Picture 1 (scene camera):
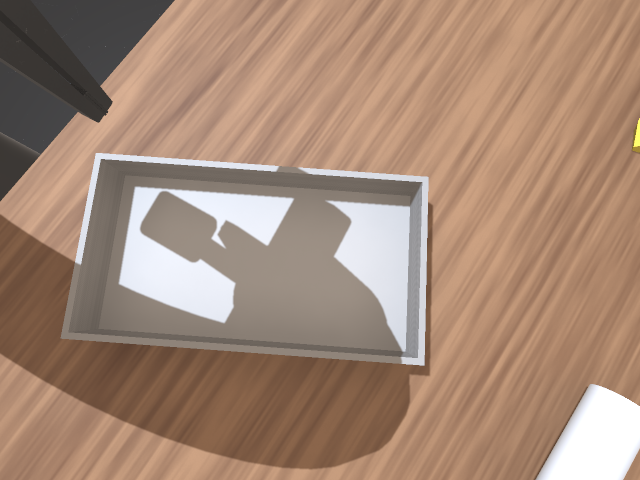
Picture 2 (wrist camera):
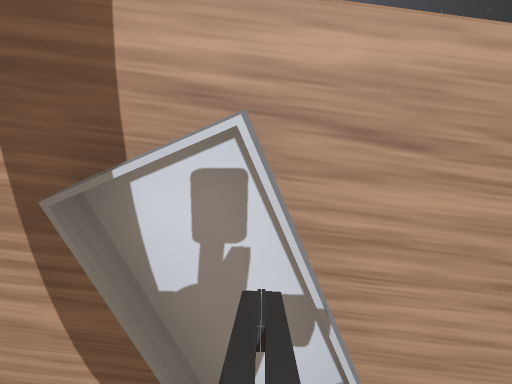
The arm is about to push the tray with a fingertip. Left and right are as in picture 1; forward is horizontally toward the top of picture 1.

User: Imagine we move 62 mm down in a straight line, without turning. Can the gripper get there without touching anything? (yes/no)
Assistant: yes
